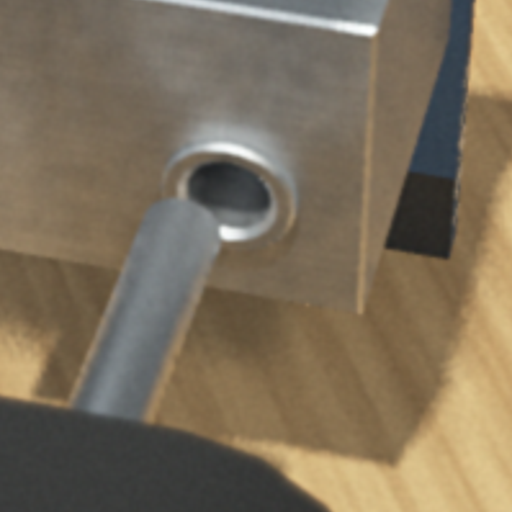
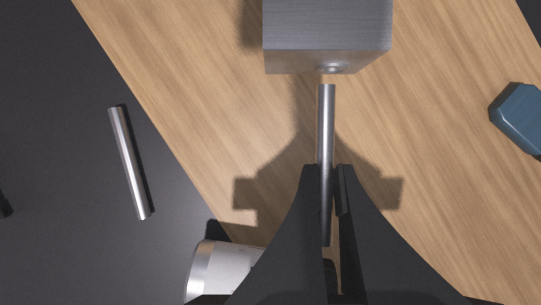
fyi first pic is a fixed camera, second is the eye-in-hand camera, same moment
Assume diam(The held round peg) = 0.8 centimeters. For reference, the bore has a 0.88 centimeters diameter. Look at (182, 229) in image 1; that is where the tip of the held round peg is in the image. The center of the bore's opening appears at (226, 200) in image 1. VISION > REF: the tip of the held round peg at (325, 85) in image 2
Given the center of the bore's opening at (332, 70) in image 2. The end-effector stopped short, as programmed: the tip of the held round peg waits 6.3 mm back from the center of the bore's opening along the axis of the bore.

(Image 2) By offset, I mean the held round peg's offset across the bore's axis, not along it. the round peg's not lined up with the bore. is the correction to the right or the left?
to the right
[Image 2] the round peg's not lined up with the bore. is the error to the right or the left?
to the left
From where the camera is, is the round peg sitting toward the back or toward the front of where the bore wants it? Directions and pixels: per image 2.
front
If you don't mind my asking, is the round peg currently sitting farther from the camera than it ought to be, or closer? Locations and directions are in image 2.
closer
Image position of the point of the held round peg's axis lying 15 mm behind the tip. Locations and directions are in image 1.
(141, 333)
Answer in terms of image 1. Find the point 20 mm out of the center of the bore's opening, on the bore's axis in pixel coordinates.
(175, 337)
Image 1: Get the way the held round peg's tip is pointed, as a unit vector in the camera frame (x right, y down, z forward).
[0.25, -0.63, 0.74]
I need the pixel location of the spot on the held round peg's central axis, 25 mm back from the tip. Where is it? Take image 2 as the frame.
(324, 145)
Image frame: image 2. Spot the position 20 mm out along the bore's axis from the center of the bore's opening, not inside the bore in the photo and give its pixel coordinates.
(331, 118)
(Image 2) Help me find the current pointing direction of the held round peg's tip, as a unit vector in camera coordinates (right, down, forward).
[0.00, -1.00, -0.08]
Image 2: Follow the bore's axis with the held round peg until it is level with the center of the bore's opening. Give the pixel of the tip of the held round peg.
(326, 70)
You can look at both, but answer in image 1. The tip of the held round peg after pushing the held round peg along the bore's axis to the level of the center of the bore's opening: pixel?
(198, 188)
